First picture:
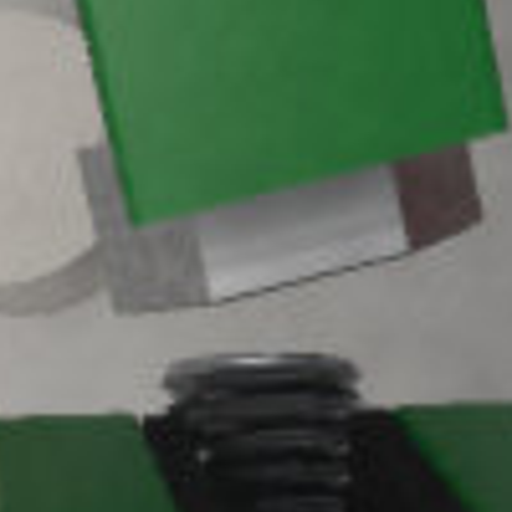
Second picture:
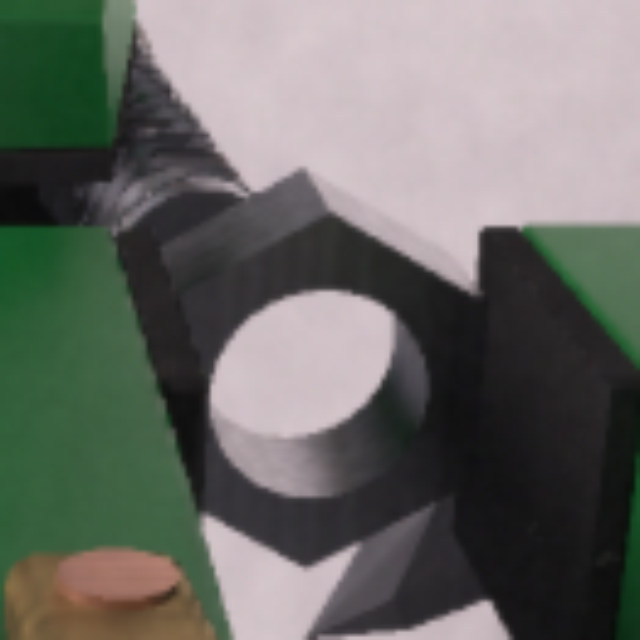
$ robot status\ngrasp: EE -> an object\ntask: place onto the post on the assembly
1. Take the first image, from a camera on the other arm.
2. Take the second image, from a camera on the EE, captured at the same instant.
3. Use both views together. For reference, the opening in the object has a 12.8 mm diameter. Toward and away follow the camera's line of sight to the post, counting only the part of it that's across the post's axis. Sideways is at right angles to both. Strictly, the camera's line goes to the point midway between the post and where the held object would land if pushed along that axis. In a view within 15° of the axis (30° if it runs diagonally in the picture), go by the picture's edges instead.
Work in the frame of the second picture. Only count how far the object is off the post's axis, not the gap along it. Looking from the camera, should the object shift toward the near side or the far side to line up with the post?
Near side
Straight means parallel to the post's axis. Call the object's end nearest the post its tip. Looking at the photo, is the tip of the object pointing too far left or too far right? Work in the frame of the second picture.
It's pointing too far right.
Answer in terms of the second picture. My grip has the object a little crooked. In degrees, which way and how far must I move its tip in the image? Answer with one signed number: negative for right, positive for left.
4°
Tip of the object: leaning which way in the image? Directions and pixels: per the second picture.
Right
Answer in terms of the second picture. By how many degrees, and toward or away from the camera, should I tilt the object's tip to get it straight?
19 degrees, toward the camera.
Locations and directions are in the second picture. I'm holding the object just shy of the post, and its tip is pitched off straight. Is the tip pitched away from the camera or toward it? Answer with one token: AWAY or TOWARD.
AWAY
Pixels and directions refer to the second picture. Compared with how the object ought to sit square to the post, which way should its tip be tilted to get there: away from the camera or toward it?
Toward it
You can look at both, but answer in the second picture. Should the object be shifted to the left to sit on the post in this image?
Yes
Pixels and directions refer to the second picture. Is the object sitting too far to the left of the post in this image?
No
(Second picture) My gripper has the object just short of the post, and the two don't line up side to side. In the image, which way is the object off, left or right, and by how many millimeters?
Right, 2.5 mm
